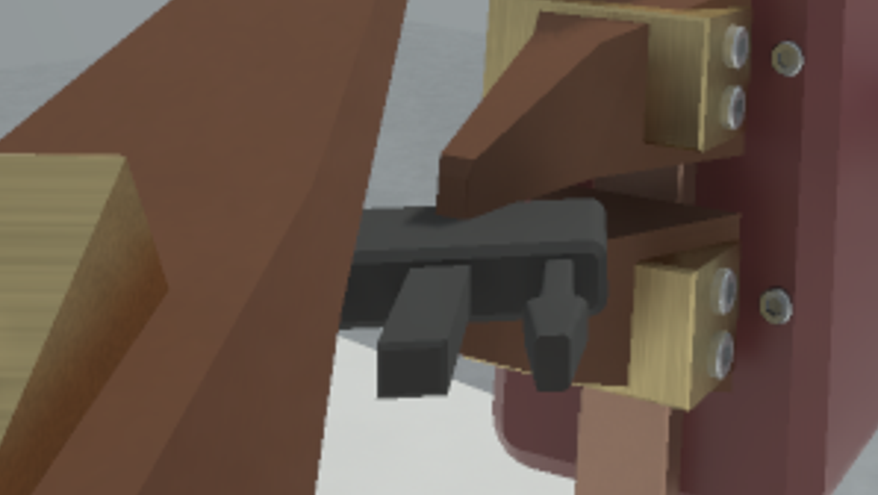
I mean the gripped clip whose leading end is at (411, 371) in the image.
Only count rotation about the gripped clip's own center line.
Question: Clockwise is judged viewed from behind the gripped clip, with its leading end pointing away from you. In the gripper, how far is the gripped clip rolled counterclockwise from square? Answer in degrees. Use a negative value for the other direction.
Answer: -5

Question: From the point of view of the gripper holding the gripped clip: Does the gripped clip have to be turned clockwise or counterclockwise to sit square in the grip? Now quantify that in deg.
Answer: counterclockwise, 5 degrees

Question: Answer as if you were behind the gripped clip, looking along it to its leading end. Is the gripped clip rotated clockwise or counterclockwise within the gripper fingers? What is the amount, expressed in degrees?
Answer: clockwise, 5 degrees

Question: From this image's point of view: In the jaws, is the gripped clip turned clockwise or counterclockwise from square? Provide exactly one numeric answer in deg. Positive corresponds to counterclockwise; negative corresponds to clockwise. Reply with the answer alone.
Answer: 5
